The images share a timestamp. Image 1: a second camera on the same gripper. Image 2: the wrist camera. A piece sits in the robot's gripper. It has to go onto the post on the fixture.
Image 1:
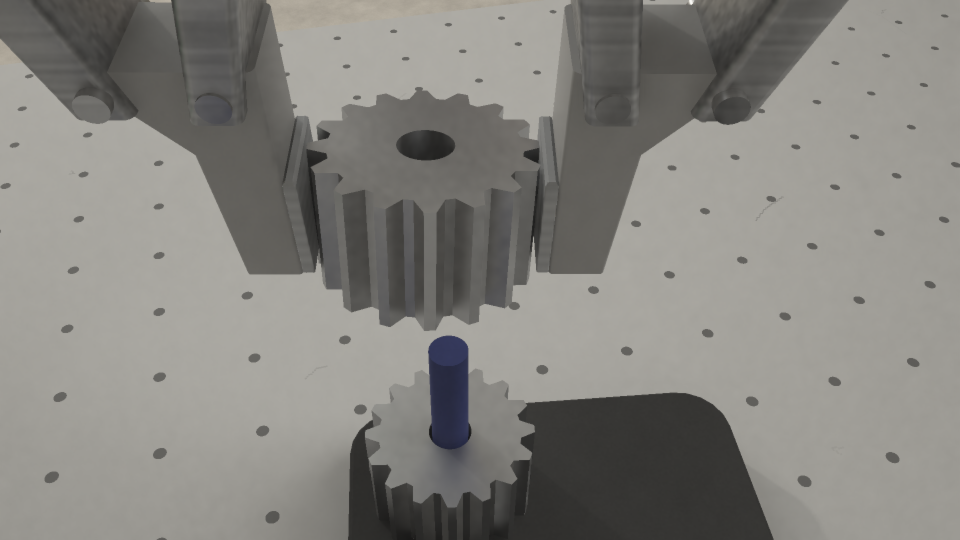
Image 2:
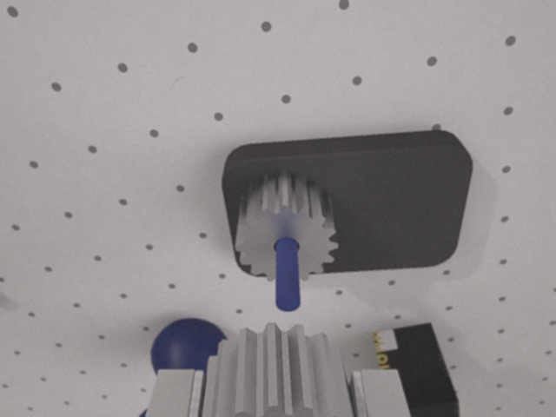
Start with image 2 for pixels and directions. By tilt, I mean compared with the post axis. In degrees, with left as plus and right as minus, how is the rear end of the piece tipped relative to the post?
-1.8°
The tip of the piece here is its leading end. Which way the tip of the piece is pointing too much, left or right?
It points too much to the left.
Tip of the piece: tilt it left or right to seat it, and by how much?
Right by 1.8°
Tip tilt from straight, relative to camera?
4.3° away from the camera.
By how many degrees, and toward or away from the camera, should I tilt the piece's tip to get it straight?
4.3 degrees, toward the camera.
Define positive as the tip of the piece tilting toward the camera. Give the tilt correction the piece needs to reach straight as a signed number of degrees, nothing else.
4.3
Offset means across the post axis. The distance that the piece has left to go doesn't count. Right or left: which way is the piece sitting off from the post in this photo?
left
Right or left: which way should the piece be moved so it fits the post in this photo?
right
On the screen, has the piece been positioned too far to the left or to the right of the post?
It has been positioned too far to the left.
